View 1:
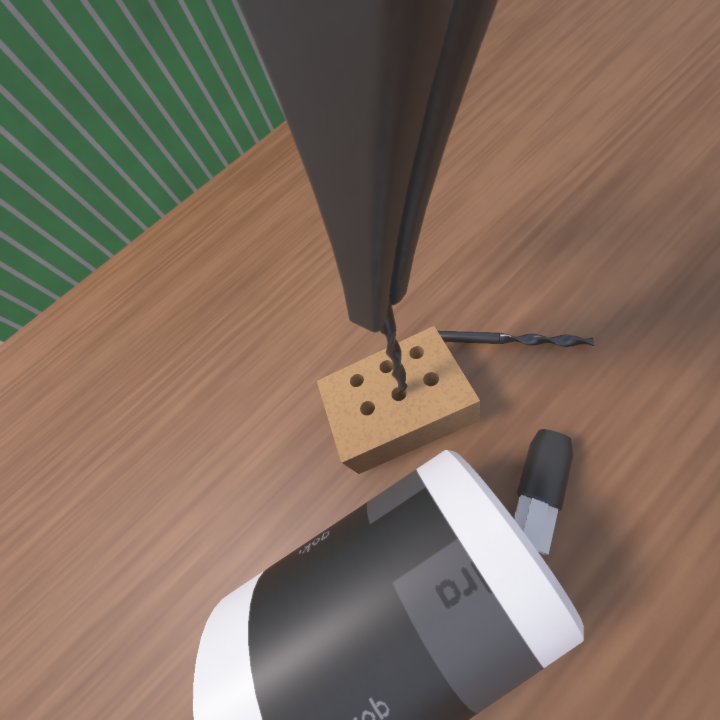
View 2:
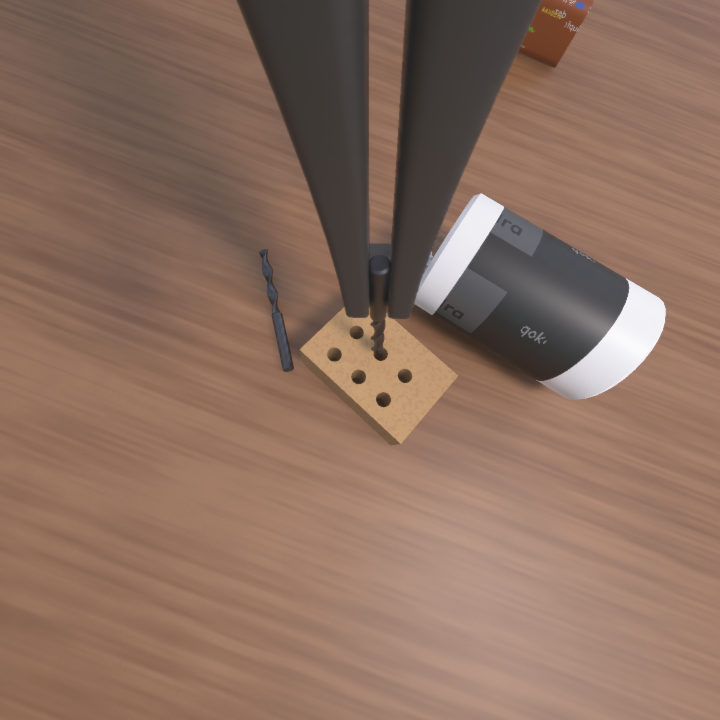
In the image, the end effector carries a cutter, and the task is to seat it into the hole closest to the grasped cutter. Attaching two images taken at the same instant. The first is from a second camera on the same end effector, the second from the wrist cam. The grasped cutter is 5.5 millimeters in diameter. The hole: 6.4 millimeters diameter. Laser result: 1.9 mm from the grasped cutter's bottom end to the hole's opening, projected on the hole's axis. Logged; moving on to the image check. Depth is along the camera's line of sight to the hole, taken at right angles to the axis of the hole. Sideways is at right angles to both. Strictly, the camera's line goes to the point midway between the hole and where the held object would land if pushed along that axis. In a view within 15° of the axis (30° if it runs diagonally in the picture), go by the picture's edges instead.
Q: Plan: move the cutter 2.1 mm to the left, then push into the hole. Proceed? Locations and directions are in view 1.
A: No. Tilt the cutter's top 6° to the left and 5° toward the viewer, pivoting on its lower end. Then make that move, and guide it straight in.
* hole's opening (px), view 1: [398, 393]
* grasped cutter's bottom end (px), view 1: [402, 388]
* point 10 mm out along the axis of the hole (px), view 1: [393, 383]
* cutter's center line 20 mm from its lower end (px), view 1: [395, 359]
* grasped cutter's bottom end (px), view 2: [377, 350]
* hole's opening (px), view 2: [380, 353]
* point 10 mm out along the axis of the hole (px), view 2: [384, 346]
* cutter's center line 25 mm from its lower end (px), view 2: [377, 328]
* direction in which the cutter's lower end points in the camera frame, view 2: [0.04, 0.28, 0.96]
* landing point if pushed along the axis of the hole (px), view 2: [376, 351]
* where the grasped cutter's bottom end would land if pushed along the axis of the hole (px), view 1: [403, 390]
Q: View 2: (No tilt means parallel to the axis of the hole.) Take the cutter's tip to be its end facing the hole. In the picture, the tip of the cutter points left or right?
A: right
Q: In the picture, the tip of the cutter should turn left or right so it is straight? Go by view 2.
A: left
